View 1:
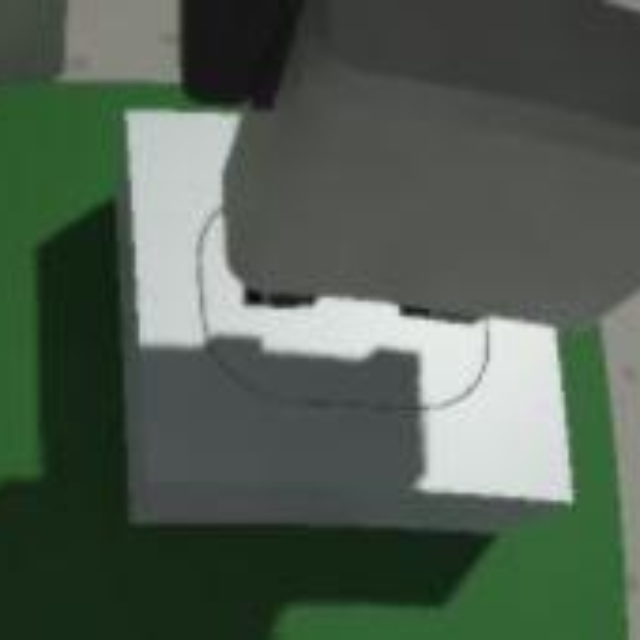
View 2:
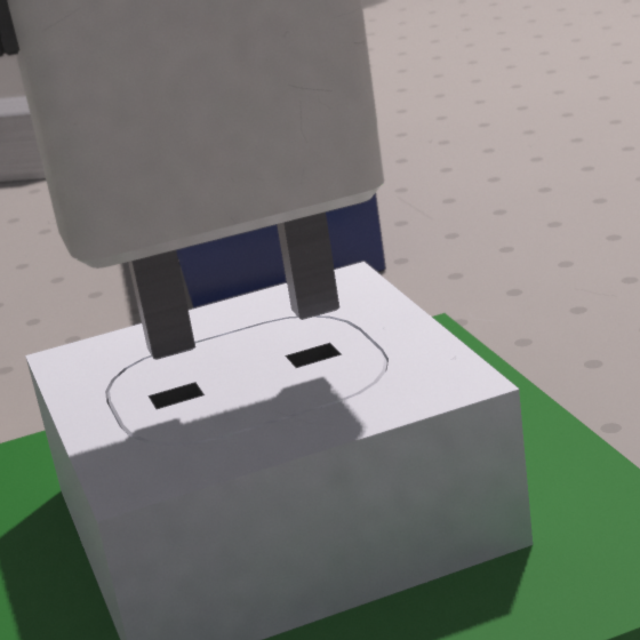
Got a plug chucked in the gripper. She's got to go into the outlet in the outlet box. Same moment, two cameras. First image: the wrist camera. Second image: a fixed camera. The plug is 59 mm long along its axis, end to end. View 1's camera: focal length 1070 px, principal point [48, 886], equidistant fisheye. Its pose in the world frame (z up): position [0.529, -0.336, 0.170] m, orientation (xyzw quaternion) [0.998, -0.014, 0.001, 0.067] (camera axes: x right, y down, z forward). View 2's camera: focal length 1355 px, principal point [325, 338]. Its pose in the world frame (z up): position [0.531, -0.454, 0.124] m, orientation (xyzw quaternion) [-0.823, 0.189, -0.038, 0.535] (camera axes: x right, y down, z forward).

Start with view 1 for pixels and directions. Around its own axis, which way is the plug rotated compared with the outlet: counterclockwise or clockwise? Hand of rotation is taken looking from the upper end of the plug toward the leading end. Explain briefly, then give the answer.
Across its leading end, its midline runs from [262, 291] to [471, 314]
Matched to the outlet, that would run from [262, 294] to [471, 311]
So it's rolled about 2° clockwise
So: clockwise

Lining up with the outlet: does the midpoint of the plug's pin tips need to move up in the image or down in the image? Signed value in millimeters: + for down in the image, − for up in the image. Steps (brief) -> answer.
Leading end at [370, 301], outlet at [347, 295]
Gap along the axis ≈ 9.3 mm
Pushed straight in, it lands at [350, 326]
Its miss has a component of 31.2 px down in the image
Scale that way ≈ 6.47 px/mm
Offset = 31.2 / 6.47 = 4.8 mm
So: -4.8
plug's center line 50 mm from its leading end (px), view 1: [524, 102]
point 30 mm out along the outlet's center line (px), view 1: [416, 197]
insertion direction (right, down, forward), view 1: [0.00, -0.13, 0.99]
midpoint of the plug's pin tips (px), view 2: [245, 331]
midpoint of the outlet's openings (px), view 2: [245, 375]
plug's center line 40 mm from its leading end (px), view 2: [195, 60]
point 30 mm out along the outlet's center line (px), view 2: [210, 188]
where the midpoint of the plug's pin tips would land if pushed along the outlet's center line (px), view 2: [255, 387]
